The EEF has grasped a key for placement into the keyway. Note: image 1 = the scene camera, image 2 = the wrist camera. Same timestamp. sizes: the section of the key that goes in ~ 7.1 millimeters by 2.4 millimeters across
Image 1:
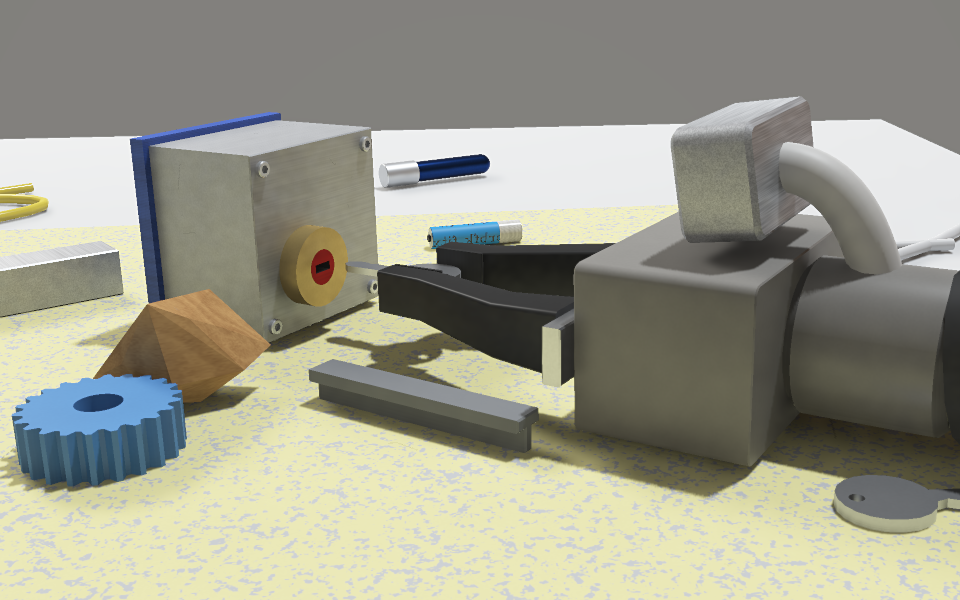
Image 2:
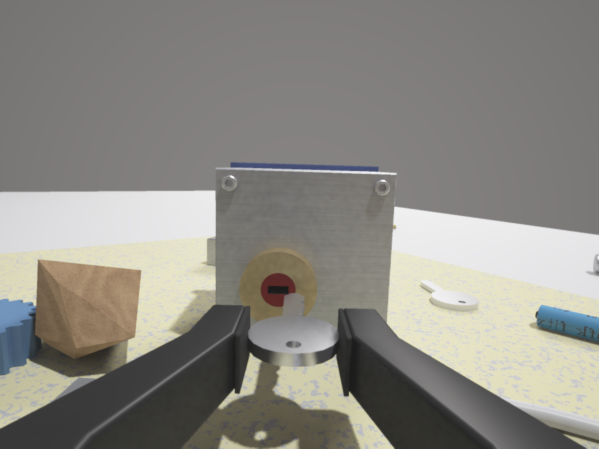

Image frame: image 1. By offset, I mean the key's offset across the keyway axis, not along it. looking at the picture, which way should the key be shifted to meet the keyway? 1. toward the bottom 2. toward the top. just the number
1
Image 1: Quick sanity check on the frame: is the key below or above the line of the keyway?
Above
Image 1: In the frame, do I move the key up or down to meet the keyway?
down
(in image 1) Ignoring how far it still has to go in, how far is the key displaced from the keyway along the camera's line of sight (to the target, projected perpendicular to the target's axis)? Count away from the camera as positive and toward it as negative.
+6.0 mm
